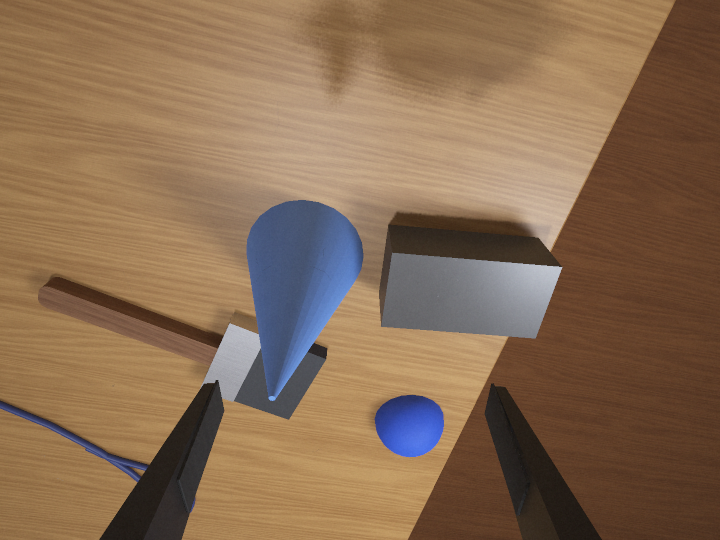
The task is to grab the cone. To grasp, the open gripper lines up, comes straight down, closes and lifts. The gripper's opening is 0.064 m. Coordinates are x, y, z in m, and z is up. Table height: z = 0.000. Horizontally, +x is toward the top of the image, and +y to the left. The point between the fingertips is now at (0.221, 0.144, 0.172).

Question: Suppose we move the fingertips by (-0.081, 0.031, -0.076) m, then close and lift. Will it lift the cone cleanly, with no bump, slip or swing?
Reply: No

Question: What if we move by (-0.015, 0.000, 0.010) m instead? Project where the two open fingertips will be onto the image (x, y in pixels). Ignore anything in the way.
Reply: (220, 474) and (488, 476)

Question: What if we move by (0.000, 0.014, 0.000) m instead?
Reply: (163, 395) and (429, 398)

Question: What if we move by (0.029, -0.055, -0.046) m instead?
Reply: (434, 211) and (648, 214)

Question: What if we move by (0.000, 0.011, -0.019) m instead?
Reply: (198, 345) and (429, 348)

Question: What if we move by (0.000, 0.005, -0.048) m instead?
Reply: (246, 287) and (436, 290)

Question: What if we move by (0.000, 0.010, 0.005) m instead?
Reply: (172, 411) and (449, 414)

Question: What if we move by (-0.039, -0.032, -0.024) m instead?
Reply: (355, 426) and (547, 428)

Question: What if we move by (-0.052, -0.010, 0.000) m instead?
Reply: (284, 520) and (497, 522)
